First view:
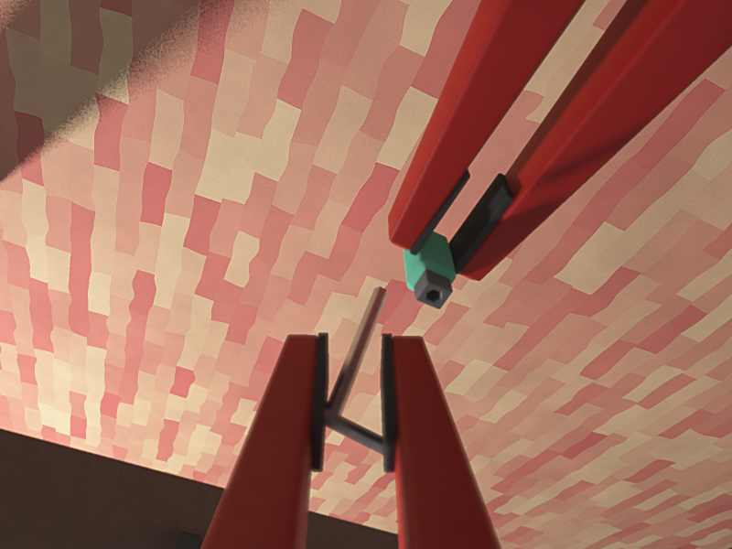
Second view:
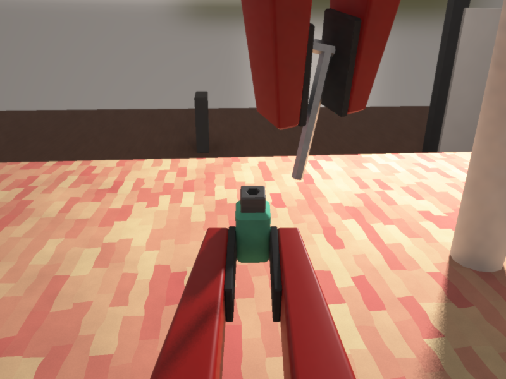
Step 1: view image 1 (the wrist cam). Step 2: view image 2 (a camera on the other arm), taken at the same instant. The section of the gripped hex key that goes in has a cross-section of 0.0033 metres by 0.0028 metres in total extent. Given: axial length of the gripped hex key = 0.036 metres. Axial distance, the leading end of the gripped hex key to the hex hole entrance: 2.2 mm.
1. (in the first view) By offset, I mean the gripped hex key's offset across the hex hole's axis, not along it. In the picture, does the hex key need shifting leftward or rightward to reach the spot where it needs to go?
It needs shifting rightward.

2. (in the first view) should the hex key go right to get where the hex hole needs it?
yes

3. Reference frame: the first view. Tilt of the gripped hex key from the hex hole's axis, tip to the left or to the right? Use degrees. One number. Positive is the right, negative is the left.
18

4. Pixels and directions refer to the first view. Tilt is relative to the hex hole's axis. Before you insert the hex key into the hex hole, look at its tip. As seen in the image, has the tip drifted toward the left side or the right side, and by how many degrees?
The right side, 18 degrees

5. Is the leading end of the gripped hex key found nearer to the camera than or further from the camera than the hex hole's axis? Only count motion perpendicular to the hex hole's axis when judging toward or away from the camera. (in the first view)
Nearer

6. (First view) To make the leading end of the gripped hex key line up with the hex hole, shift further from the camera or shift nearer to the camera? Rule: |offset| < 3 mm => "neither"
Further

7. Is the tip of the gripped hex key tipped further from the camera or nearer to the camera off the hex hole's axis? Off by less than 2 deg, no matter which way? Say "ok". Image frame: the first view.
Nearer
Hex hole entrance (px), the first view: (434, 296)
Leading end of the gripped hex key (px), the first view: (381, 291)
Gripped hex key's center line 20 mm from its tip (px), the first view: (353, 359)
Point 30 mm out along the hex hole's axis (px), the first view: (450, 391)
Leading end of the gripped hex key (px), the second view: (297, 178)
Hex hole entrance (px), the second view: (252, 191)
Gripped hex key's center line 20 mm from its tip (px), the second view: (314, 105)
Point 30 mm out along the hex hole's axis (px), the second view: (252, 83)
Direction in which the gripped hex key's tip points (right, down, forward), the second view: [-0.18, 0.93, 0.32]
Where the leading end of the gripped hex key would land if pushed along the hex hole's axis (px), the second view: (296, 185)
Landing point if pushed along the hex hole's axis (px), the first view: (380, 285)
